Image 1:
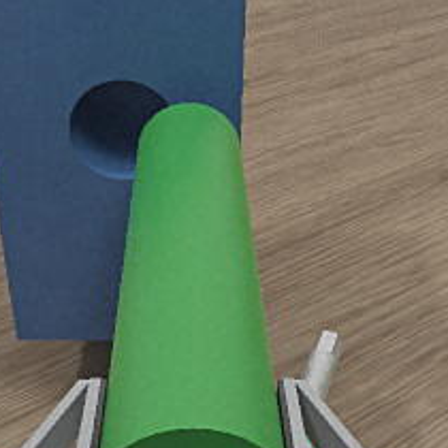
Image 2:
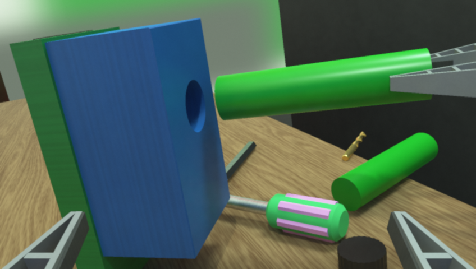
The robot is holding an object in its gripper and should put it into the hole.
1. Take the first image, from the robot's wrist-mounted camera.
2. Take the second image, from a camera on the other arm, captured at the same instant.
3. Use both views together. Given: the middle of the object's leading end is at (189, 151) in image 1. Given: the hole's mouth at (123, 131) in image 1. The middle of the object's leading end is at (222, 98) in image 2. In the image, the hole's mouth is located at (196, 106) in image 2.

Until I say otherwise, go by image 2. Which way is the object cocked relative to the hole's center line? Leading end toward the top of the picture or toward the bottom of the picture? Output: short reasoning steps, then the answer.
Leading end at (222, 98)
50 mm back along its center line: (320, 86)
If it were straight, that would be at (321, 89)
The difference has a component of 3.0 px toward the top of the picture
At about 2.09 px/mm, that's 3.0 / 2.09 = 1.4 mm
Its tail end leans asin(1.4 / 50) = 2° that way, so its leading end points toward the bottom of the picture
=> Down
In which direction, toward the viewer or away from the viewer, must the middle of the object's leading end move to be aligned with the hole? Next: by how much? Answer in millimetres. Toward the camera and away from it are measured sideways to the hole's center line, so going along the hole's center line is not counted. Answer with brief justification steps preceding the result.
Image 2: leading end at (222, 98), hole at (196, 106)
Image 1: leading end at (189, 151), hole at (123, 131)
Let g be the gap along the axis, d the offset away from image 2's camera, and s the offset downward in image 2
s ≈ -2.7 mm
In image 2 it looks 13.7 mm out along the axis: 0.93 g + 0.37 d = 13.7
In image 1 it looks 15.3 mm across the axis (right is positive): 1.0 d - 0.02 s = 15.3
Solving: g = 8.7 mm, d = 15.2 mm
=> Toward, 15.2 mm
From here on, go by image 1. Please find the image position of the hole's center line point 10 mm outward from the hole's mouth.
(119, 150)
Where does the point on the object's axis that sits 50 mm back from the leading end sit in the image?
(190, 274)
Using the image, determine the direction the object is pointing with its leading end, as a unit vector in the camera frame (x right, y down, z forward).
[-0.01, -0.51, 0.86]
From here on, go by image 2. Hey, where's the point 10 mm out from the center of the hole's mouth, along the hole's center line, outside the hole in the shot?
(215, 104)
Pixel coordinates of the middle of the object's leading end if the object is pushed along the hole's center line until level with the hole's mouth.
(206, 99)
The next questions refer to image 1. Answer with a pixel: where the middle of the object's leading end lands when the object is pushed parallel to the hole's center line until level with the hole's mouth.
(189, 134)
